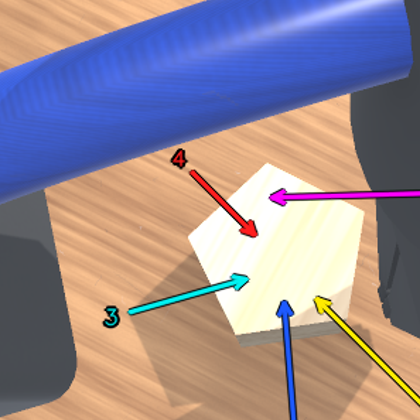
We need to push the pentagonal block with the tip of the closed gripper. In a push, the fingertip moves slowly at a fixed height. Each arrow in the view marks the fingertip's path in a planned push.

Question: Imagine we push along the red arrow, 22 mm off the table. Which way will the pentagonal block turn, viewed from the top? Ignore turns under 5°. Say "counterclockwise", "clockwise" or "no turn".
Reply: no turn
